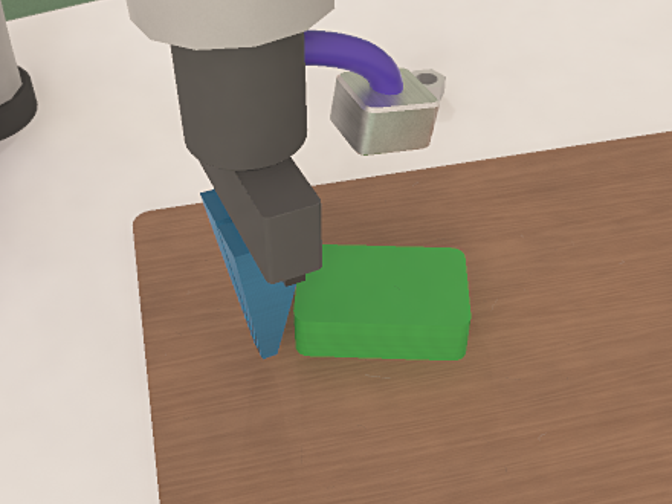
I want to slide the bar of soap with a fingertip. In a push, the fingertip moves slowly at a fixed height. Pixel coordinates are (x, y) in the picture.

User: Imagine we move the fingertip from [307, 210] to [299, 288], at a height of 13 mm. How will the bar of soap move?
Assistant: It slides, and turns counterclockwise by about 20° (seen from above).
